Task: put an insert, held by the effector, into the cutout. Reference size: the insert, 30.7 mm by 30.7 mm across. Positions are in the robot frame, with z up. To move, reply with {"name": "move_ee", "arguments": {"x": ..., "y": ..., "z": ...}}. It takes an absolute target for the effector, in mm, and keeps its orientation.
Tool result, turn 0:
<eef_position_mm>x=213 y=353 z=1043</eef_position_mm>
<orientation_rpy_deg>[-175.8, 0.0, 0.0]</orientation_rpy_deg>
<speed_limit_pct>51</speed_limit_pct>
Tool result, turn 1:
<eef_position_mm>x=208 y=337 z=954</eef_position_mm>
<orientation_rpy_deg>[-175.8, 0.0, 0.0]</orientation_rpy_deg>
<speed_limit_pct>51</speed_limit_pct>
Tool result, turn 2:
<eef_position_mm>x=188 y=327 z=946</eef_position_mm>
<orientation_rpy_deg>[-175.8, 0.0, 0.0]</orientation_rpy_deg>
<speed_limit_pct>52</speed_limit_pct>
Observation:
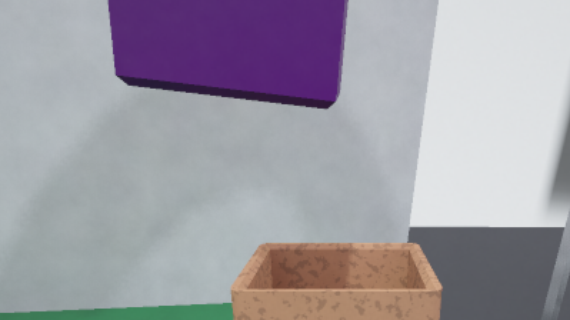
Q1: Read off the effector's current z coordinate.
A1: 946 mm
